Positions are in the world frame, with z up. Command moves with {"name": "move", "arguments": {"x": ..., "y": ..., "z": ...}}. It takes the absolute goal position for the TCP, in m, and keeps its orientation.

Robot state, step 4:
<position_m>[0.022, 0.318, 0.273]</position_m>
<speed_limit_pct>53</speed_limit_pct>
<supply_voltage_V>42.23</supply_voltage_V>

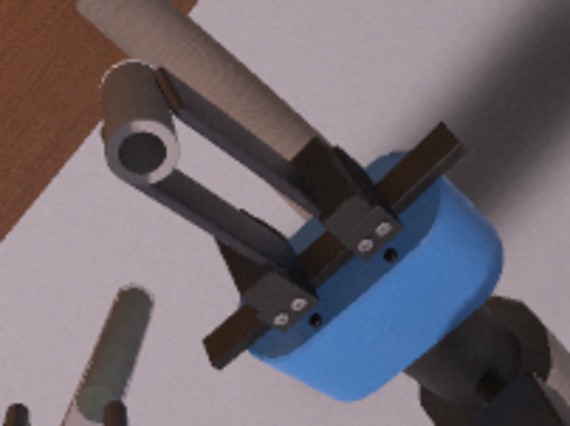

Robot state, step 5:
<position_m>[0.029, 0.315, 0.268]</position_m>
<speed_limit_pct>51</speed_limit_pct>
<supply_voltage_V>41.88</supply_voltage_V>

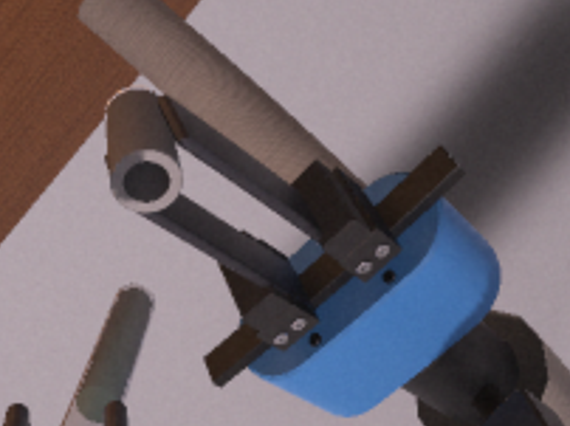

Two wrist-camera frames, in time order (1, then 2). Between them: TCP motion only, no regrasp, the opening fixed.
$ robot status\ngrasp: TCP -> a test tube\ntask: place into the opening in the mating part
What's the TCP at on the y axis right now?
0.315 m
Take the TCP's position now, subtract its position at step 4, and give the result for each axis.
[0.007, -0.003, -0.005]
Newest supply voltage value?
41.88 V
